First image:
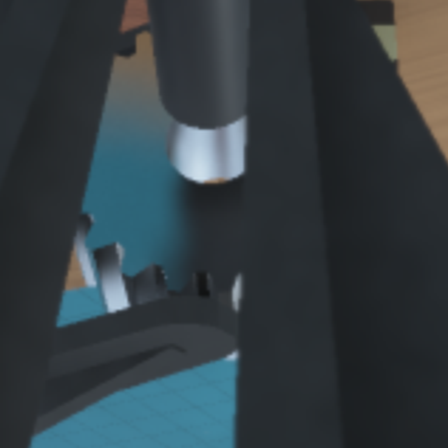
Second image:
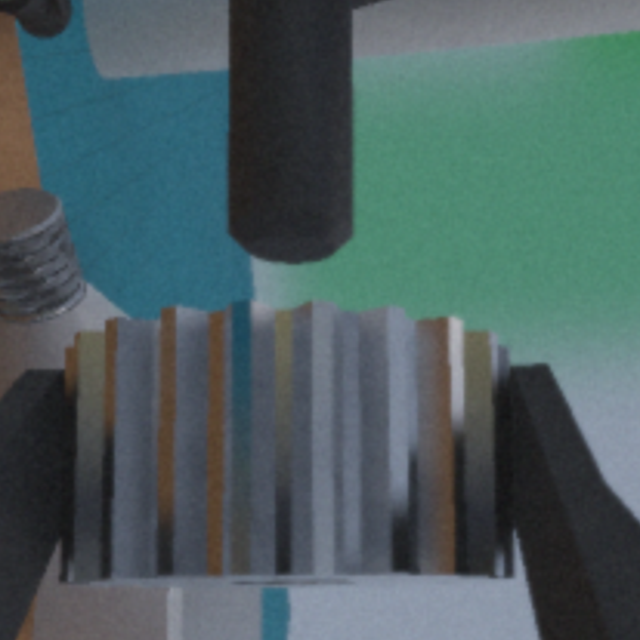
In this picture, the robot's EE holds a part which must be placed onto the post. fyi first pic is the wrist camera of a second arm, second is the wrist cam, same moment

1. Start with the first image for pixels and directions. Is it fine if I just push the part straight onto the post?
Yes. It's lined up and straight, so push it straight on.
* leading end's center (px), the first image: [212, 140]
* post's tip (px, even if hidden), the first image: [209, 94]
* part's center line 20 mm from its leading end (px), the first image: [218, 206]
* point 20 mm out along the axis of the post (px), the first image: [215, 168]
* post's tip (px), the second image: [291, 250]
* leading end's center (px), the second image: [291, 359]
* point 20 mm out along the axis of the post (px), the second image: [291, 435]
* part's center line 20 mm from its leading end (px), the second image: [291, 549]
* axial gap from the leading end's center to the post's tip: 12 mm
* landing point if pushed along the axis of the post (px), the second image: [290, 250]
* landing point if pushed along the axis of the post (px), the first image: [209, 94]
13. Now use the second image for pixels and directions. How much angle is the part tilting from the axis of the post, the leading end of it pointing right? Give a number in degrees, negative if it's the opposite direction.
0
